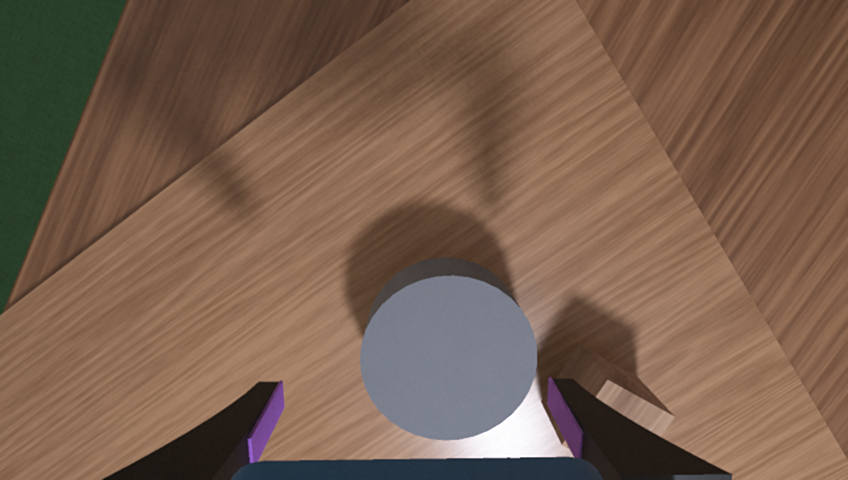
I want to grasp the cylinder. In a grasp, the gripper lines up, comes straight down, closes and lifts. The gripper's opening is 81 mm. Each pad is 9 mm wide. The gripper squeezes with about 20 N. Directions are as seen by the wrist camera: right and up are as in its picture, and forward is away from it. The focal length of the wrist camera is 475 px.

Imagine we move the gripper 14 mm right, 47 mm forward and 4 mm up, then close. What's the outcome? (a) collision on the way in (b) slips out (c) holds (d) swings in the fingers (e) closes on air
c

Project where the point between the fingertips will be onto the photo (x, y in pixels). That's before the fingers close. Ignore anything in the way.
(452, 344)

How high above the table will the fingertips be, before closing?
12 mm
